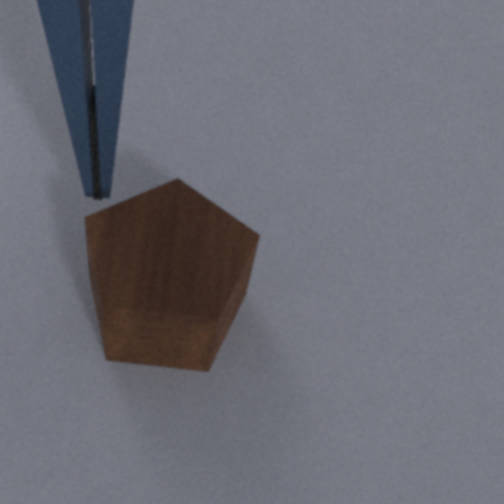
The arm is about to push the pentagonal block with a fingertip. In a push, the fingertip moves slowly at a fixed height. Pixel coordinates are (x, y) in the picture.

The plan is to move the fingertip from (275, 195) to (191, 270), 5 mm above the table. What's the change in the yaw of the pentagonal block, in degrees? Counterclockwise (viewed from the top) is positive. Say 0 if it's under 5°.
0
